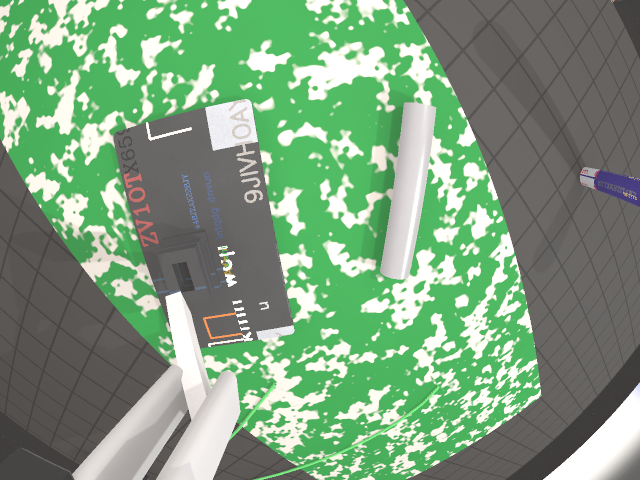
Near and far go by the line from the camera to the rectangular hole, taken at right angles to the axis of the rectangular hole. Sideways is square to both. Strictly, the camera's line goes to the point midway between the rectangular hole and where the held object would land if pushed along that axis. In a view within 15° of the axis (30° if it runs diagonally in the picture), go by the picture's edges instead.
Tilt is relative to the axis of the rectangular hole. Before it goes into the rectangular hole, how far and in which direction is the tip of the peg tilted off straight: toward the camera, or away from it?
4.5° toward the camera

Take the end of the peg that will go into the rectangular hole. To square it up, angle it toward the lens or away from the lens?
Away from the lens

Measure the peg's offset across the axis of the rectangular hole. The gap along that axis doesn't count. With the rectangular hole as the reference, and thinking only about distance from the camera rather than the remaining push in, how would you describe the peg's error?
Further from the camera than the target

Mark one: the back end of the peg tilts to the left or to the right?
right

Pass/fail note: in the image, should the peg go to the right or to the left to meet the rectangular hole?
To the left

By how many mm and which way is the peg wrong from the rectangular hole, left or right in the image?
3 mm right
